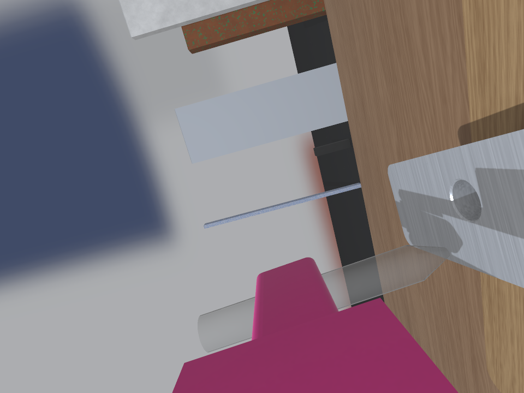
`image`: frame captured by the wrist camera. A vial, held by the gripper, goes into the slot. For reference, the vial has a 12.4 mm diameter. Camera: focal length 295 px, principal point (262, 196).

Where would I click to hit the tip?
(446, 251)

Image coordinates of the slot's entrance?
(464, 200)

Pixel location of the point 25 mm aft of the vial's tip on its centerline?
(374, 276)

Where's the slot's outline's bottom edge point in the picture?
(473, 221)

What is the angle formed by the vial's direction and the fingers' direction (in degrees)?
90

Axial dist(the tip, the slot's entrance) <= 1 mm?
no

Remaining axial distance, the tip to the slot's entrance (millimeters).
7.1 mm

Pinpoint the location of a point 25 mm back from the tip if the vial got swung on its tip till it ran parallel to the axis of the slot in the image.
(372, 270)

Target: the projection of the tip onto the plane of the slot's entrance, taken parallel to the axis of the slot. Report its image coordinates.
(468, 246)

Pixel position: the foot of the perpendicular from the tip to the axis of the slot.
(441, 206)

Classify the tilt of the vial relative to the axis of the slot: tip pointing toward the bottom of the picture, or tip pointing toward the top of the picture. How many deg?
5° up

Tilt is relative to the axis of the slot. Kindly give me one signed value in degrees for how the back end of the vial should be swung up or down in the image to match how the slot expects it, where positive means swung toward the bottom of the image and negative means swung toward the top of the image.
-5°

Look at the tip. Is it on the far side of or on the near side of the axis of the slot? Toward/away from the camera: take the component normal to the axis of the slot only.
far side

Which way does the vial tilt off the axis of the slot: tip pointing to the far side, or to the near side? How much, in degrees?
2° to the near side

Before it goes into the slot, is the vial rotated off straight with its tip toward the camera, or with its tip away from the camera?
It's rotated with its tip toward the camera.

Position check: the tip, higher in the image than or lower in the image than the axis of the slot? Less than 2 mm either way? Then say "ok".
lower

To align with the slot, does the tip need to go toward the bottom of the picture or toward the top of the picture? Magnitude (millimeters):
14.2 mm up
